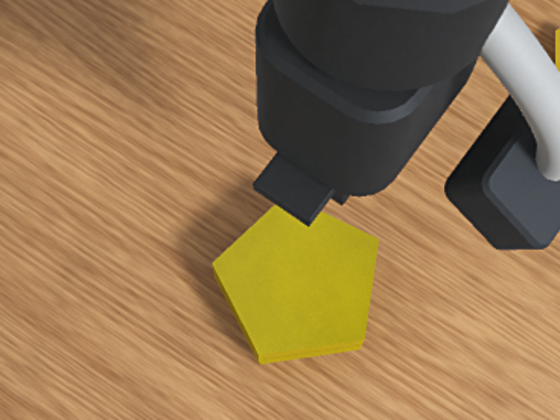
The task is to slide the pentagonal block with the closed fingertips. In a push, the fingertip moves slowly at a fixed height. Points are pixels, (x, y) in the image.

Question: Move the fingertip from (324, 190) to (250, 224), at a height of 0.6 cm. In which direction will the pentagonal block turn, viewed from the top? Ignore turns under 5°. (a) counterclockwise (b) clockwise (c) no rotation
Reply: a
